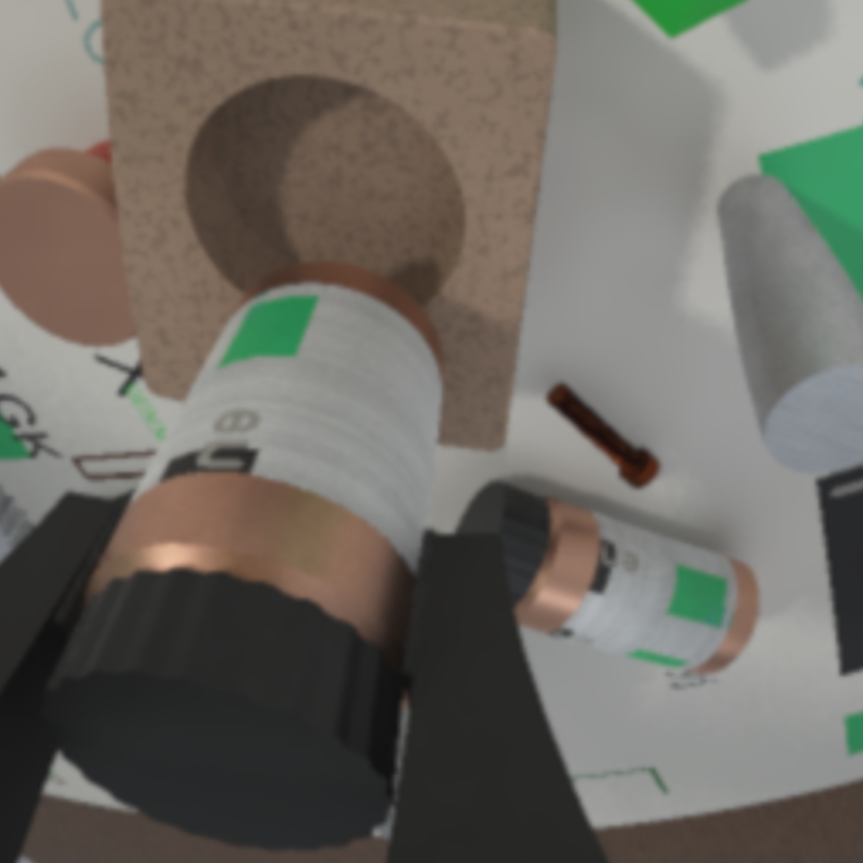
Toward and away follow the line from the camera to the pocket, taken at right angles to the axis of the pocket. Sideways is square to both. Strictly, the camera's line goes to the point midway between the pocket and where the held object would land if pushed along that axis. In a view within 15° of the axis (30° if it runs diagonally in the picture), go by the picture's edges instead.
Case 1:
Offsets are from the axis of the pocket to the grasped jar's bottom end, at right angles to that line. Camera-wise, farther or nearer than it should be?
Farther
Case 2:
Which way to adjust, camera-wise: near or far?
Near.
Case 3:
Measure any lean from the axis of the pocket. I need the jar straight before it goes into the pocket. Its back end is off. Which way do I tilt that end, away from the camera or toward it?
Away from the camera.
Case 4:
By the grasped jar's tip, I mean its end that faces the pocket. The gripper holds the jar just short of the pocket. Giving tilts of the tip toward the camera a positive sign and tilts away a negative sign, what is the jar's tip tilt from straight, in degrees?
-7.9°
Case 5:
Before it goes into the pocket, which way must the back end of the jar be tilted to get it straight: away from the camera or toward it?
The back end must be tilted 7.9° away from the camera.
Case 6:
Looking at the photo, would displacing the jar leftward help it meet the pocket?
Yes
